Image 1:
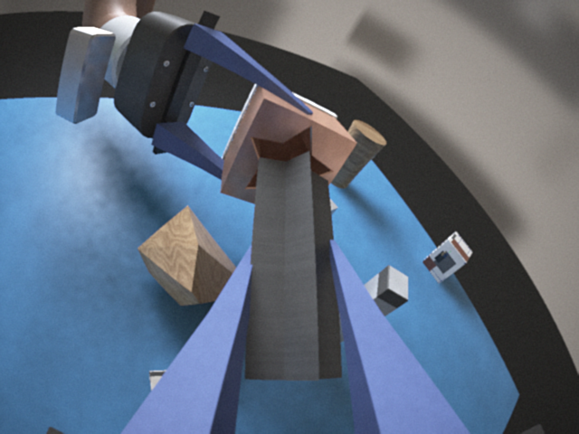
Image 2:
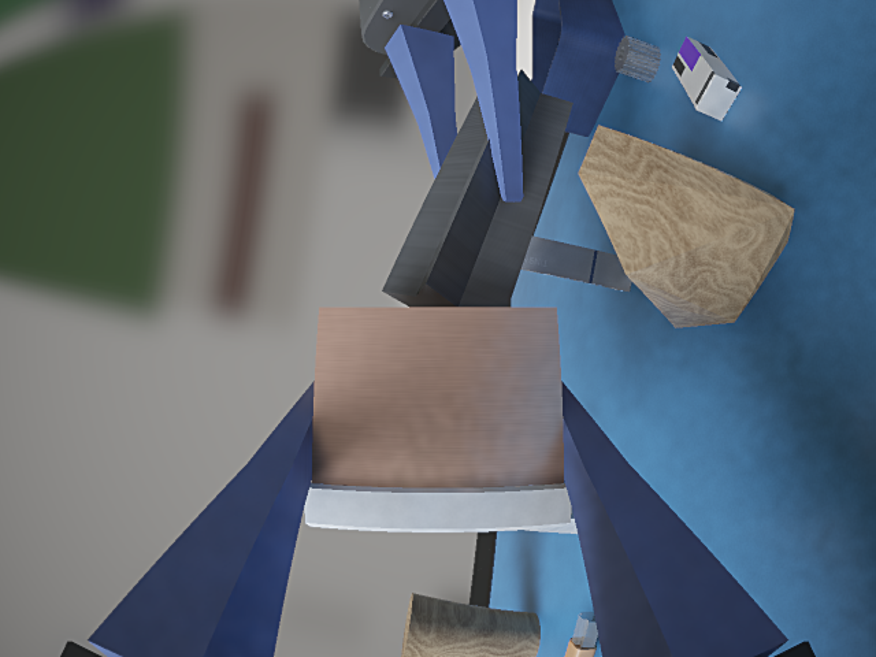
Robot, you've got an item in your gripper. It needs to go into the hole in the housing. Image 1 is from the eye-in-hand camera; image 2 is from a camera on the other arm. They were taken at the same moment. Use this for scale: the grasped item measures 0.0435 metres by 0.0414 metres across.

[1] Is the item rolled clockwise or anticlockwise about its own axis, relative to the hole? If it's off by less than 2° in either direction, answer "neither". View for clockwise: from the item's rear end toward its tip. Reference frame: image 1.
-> anticlockwise
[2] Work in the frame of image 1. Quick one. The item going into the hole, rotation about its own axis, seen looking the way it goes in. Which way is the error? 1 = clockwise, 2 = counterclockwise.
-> 2
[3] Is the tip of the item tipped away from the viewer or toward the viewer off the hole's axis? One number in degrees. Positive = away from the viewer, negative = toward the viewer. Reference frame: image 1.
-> -18
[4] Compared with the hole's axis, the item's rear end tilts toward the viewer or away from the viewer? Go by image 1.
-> away
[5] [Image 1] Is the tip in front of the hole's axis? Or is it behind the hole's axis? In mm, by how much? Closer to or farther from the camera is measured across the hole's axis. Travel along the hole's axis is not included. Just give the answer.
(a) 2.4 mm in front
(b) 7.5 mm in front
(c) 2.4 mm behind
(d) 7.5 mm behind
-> c
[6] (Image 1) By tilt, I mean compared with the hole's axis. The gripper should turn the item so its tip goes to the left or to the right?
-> So the tip goes to the left.
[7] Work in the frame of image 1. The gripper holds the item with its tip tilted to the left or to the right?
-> The tip is tilted to the right.
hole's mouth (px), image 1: (287, 167)
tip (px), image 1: (289, 176)
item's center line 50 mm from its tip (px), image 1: (289, 257)
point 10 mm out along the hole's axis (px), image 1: (289, 175)
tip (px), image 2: (443, 314)
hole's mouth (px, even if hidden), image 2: (437, 334)
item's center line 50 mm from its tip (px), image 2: (489, 199)
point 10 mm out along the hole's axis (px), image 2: (437, 305)
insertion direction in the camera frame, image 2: [0.00, 0.97, -0.25]
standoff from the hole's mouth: 7.1 mm
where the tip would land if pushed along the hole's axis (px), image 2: (443, 335)
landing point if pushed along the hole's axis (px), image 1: (288, 170)
